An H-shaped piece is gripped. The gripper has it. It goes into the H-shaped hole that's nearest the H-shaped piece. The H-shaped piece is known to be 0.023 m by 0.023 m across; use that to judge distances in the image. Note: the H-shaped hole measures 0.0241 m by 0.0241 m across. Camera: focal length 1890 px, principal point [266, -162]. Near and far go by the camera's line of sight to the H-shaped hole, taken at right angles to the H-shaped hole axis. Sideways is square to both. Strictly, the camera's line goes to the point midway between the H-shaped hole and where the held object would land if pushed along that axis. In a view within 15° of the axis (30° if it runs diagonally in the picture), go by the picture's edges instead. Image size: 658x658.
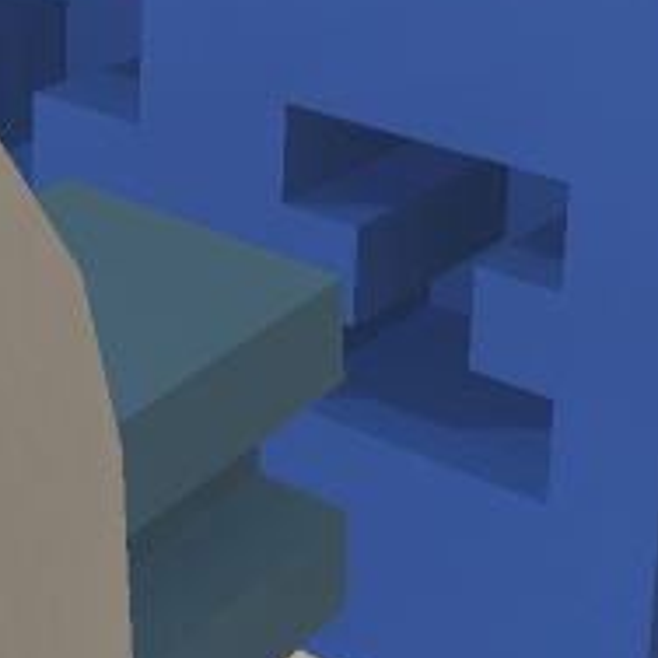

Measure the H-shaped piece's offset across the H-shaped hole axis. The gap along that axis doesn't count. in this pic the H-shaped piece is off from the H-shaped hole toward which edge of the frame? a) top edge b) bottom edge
a
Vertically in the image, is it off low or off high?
High
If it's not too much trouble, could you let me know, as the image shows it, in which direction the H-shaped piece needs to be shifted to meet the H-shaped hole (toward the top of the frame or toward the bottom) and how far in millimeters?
Toward the bottom of the frame, 1.9 mm
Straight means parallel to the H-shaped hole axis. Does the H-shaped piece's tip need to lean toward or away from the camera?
It needs to lean away from the camera.
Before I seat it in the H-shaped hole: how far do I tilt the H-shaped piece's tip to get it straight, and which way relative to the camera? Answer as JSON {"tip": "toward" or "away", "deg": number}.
{"tip": "away", "deg": 4.7}
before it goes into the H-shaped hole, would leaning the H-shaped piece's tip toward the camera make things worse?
yes
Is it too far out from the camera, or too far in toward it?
Too far out from the camera, 1.7 mm.
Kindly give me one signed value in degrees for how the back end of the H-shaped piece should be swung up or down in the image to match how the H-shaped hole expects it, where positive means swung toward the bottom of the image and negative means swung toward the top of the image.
-2.9°
